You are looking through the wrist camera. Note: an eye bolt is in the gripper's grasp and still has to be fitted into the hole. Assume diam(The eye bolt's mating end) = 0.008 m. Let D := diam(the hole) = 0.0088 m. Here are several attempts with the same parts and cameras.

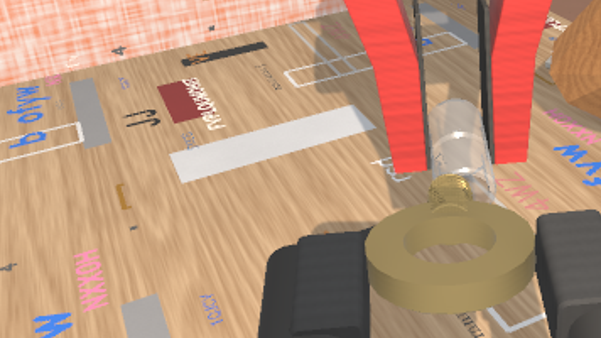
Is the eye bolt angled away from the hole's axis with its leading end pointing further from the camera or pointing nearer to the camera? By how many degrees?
further, 15 degrees
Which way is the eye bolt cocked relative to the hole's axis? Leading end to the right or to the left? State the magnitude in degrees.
right, 3 degrees
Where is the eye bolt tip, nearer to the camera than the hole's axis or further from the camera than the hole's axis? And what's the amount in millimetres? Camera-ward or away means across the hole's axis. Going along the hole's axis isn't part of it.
nearer, 2 mm

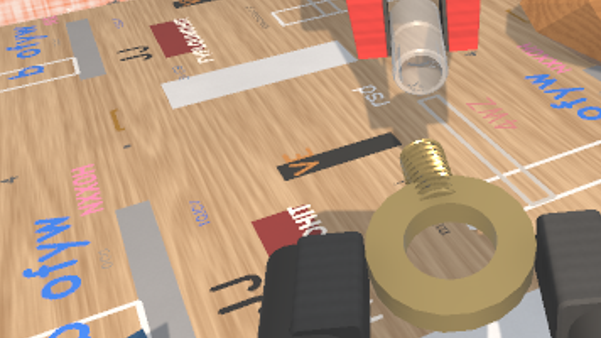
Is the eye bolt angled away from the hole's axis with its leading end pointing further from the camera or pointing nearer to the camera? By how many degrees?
nearer, 7 degrees
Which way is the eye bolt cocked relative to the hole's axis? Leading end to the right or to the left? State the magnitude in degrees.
left, 8 degrees
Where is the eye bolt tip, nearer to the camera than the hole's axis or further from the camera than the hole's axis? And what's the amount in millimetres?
nearer, 2 mm

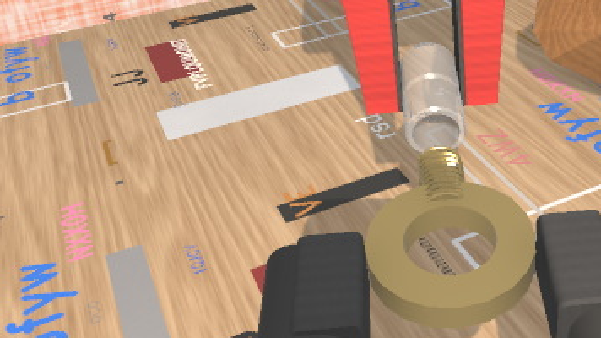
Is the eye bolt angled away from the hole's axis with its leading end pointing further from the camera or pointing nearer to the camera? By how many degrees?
0 degrees
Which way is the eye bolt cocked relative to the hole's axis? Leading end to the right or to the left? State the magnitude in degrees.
0 degrees
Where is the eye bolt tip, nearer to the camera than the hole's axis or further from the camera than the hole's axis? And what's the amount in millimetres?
0 mm
